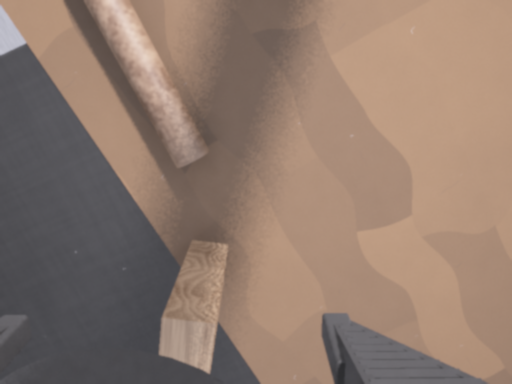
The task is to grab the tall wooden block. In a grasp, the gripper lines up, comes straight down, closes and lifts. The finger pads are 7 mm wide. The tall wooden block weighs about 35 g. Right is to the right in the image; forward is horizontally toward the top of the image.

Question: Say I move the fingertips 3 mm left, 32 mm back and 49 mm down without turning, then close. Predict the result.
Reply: It's held firmly, and lifts cleanly.

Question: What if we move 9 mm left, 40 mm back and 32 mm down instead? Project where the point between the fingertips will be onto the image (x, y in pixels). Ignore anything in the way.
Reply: (174, 364)

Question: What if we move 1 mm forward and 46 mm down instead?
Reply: (194, 263)

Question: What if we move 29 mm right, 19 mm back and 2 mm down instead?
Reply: (260, 371)

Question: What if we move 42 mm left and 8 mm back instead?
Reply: (53, 345)
